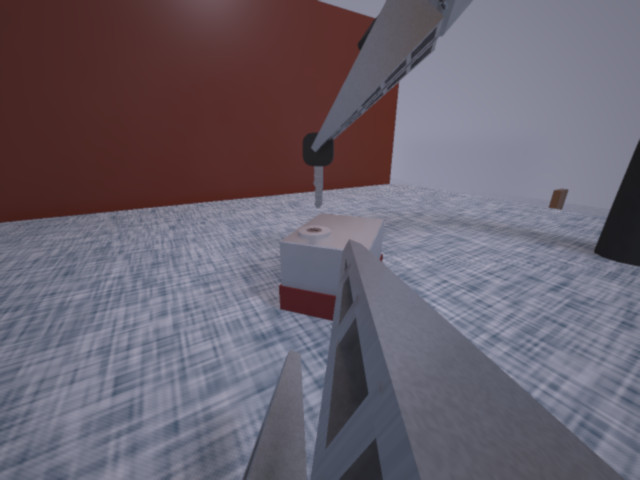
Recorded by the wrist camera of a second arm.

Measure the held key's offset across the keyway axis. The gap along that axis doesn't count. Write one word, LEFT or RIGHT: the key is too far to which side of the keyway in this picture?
RIGHT

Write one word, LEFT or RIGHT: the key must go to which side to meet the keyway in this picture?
LEFT
